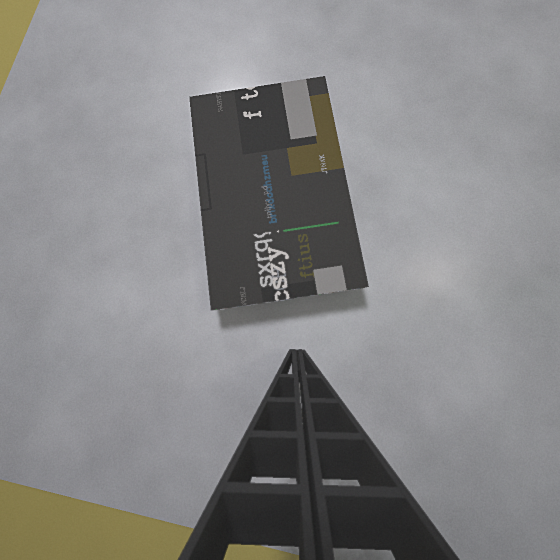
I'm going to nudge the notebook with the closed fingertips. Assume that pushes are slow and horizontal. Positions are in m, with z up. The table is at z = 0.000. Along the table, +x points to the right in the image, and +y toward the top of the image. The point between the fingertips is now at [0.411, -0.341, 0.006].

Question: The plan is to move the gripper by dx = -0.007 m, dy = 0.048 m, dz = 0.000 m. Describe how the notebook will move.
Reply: It slides along with almost no turn.

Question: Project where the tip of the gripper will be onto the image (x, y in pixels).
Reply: [283, 262]

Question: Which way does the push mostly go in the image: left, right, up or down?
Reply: up

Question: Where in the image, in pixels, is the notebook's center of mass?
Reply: [272, 190]

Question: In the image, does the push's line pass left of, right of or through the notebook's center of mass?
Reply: Through it

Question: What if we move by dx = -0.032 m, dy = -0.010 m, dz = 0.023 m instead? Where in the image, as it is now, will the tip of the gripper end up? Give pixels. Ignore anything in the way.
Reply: [220, 394]

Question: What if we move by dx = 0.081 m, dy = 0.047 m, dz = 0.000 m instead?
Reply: [447, 264]

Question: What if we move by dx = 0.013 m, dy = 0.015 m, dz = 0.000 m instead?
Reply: [320, 325]

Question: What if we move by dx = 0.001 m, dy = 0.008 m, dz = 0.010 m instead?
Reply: [299, 342]
